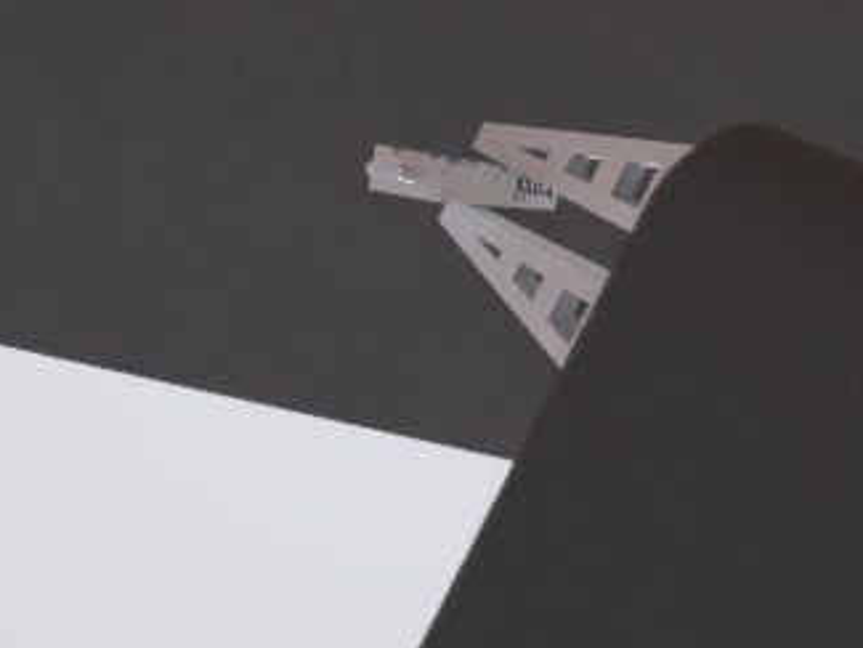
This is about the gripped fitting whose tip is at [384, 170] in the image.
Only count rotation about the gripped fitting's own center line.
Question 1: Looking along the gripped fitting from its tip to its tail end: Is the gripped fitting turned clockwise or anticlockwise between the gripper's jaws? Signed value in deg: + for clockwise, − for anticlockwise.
-16
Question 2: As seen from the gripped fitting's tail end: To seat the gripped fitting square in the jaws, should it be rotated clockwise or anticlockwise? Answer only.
Anticlockwise
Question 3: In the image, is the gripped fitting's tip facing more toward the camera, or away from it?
Toward
